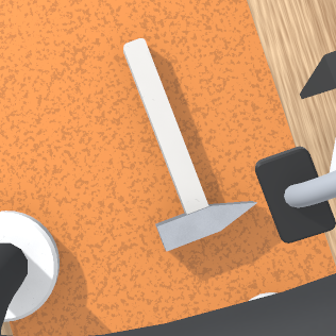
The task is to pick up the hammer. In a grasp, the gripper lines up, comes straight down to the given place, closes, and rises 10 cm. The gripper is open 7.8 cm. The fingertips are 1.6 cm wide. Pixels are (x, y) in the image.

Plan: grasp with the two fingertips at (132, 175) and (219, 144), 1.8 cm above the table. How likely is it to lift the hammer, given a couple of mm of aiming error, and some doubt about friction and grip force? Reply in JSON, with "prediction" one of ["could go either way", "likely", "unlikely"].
{"prediction": "could go either way"}
